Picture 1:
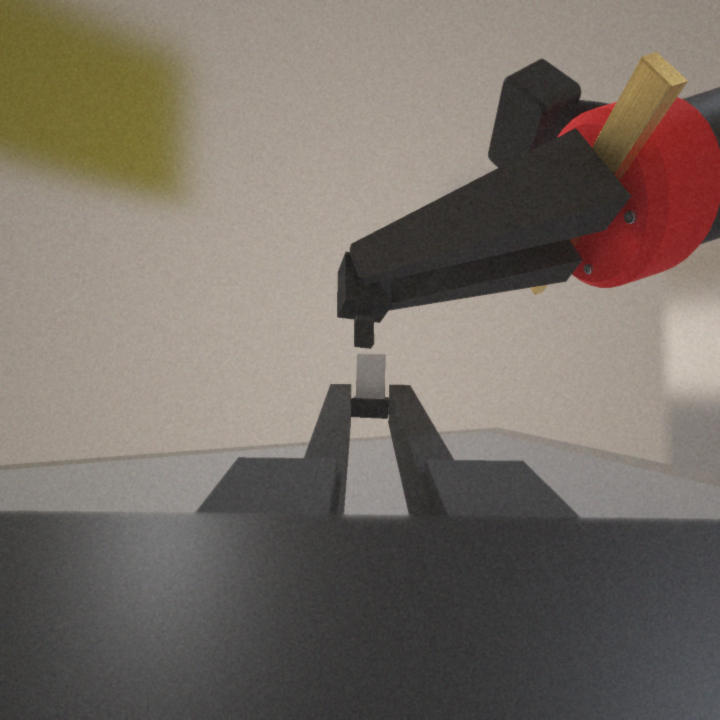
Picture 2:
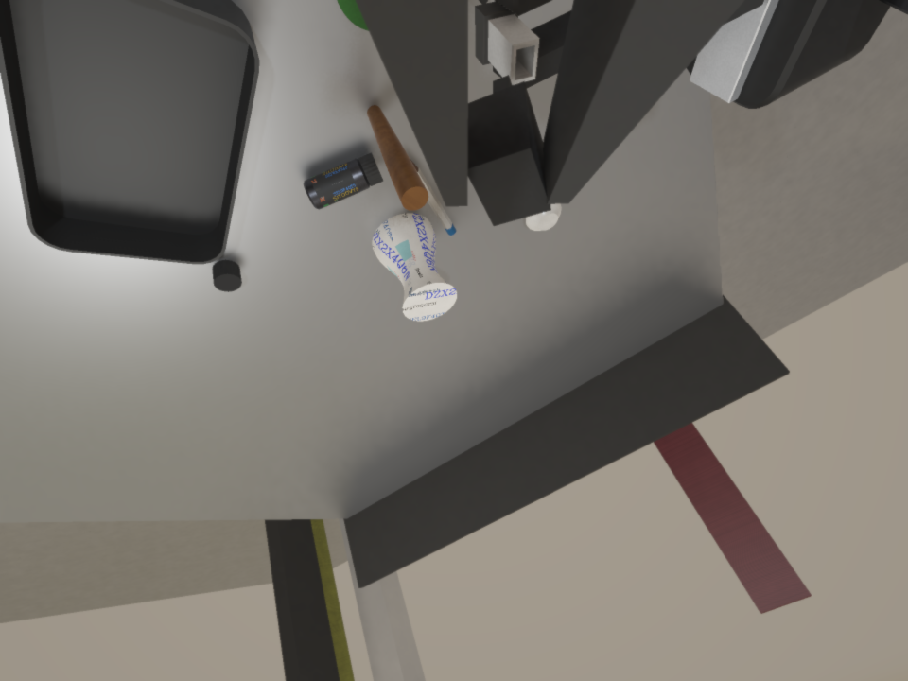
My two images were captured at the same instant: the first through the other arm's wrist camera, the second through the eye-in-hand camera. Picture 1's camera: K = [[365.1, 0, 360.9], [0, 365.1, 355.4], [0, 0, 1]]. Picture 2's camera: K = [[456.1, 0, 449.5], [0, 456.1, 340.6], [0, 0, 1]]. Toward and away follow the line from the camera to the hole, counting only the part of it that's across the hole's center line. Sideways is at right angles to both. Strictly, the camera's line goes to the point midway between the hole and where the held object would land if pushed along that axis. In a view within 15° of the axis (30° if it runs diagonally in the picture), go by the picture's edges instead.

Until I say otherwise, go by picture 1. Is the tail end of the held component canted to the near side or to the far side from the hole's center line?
far side

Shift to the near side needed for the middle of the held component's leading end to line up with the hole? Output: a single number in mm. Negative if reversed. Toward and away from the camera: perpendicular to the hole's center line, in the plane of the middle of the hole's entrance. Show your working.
Picture 1: tip at x=364, y=345, hole at x=372, y=354
Picture 2: tip at x=504, y=89, hole at x=524, y=63
Let g be the gap along the axis, d the offset away from picture 1's camera, and s the offset to the right in picture 1
s ≈ -3.2 mm
In picture 1 it looks 3.2 mm out along the axis: 1.0 g - 0.03 d = 3.2
In picture 2 it looks -7.9 mm across the axis (right is positive): -0.78 d + 0.63 s = -7.9
Solving: g = 3.4 mm, d = 7.5 mm
Answer: +7.5

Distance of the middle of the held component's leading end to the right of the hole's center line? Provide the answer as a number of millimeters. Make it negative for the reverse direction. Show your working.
Tip at x=364, y=345, hole at x=372, y=354
Gap along the axis ≈ 3.4 mm
Pushed straight in, it lands at x=364, y=354
Its miss has a component of 8.0 px left
Scale that way ≈ 2.52 px/mm
Offset = 8.0 / 2.52 = 3.2 mm
Answer: -3.2

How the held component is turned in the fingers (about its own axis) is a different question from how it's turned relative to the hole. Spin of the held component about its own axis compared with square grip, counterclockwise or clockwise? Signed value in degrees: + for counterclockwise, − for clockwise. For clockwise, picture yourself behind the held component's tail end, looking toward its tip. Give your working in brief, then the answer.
Across its tip, its midline runs from x=355, y=344 to x=372, y=346
Square in the fingers, that would run from x=355, y=346 to x=373, y=345
So it's rolled about 22° counterclockwise
Answer: +22

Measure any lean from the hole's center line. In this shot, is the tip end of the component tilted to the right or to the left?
It's tilted to the right.

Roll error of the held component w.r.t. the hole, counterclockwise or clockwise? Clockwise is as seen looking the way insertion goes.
counterclockwise

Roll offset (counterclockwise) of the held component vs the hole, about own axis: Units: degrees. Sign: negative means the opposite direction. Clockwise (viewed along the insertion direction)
+22

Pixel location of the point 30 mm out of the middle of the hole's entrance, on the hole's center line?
x=374, y=276

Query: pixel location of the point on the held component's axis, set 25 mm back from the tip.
x=363, y=293

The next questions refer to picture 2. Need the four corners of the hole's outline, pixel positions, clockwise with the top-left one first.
x=516, y=49, x=535, y=45, x=532, y=76, x=514, y=80

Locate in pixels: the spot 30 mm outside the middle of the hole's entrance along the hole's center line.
x=576, y=119

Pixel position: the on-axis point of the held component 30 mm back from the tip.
x=508, y=163

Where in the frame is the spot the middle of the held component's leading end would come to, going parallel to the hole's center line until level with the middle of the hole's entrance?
x=499, y=83
